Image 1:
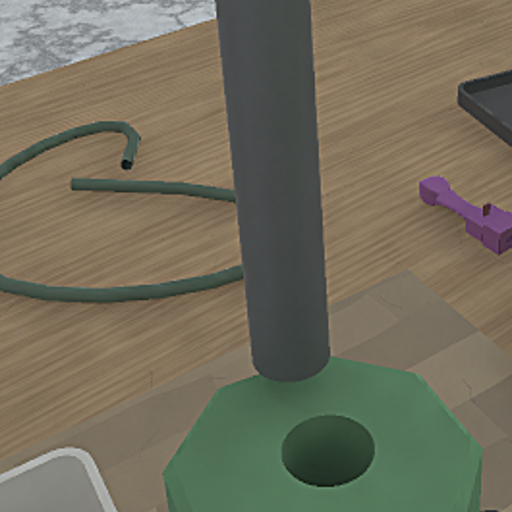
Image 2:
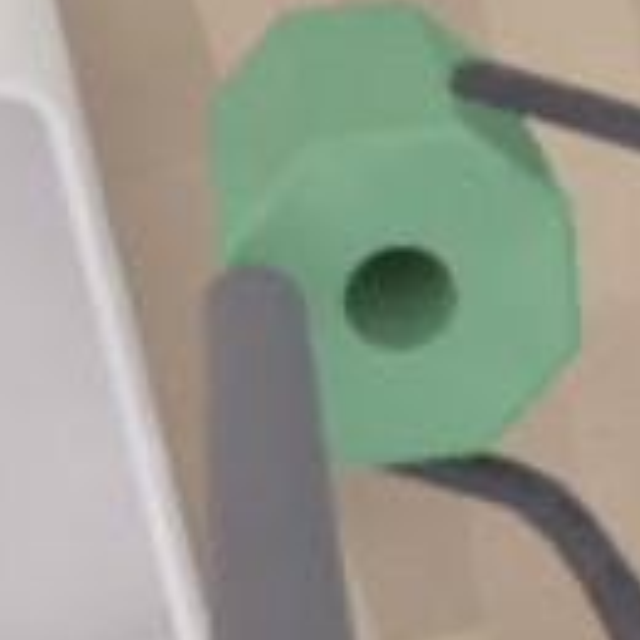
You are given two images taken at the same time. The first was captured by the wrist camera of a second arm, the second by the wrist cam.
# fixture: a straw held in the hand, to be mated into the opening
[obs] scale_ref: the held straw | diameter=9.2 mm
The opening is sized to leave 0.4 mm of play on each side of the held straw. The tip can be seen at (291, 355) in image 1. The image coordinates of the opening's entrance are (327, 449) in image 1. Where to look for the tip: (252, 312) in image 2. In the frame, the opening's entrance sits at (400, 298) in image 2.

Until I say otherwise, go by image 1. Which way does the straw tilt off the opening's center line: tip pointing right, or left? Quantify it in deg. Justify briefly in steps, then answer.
Tip at (291, 355)
30 mm back along its center line: (272, 124)
If it were straight, that would be at (273, 125)
The difference has a component of 1.0 px left
At about 9.76 px/mm, that's 1.0 / 9.76 = 0.1 mm
Its back end leans asin(0.1 / 30) = 0° that way
Answer: 0°
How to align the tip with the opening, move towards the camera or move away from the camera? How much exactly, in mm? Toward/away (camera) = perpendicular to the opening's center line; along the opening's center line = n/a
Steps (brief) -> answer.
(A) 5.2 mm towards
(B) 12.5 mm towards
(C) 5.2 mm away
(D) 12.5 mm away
Image 1: tip at (291, 355), opening at (327, 449)
Image 2: tip at (252, 312), opening at (400, 298)
Let g be the gap along the axis, d the offset away from image 1's camera, and s the offset to the right in image 1
s ≈ -3.4 mm
In image 1 it looks 10.6 mm out along the axis: 0.7 g + 0.72 d + 0.02 s = 10.6
In image 2 it looks -2.3 mm out along the axis: 0.4 g - 0.47 d - 0.78 s = -2.3
Solving: g = 2.3 mm, d = 12.5 mm
Answer: B
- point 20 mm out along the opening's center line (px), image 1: (319, 294)
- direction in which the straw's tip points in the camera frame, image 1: [0.04, 0.91, 0.41]
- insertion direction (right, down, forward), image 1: [0.04, 0.91, 0.42]
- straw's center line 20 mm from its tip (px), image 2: (261, 416)
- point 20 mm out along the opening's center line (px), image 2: (428, 398)
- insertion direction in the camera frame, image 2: [-0.09, -0.30, 0.95]
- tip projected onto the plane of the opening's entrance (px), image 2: (251, 301)
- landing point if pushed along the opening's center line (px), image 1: (292, 371)
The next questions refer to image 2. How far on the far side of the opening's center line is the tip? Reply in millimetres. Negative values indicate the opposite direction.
-2.5
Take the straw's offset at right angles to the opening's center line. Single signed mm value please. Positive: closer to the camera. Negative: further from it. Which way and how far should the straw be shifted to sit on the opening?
-2.5
